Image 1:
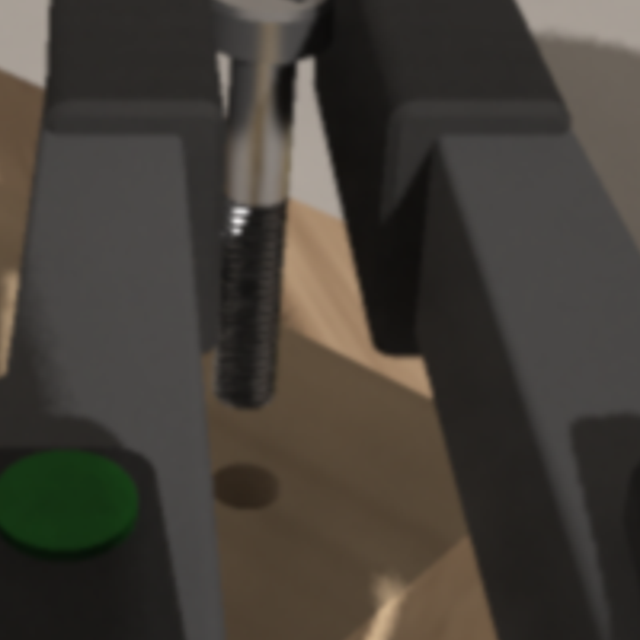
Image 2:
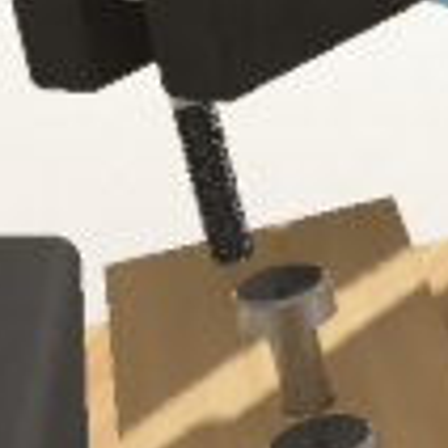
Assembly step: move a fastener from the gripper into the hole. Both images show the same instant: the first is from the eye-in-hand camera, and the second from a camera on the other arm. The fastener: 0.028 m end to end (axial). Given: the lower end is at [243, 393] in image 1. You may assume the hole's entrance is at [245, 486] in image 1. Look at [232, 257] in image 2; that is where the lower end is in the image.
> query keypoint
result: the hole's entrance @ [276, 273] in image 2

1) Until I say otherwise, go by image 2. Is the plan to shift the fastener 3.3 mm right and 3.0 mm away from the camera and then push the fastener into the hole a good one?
Yes. It's already straight, so go ahead.

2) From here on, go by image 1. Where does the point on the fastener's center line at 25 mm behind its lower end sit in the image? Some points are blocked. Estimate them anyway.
[265, 29]

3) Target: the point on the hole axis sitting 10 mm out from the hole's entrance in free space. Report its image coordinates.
[251, 349]

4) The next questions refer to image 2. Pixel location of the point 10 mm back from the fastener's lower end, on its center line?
[205, 149]

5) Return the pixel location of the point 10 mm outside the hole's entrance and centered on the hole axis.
[250, 168]

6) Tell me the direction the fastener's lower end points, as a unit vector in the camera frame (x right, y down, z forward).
[0.23, 0.88, 0.42]

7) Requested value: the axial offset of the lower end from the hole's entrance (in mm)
3.6 mm

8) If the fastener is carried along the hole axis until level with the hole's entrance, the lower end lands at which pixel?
[242, 295]

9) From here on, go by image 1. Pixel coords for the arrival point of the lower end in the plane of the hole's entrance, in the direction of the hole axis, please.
[241, 440]

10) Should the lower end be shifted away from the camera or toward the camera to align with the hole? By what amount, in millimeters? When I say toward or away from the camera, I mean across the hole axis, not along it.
Toward, 4.5 mm
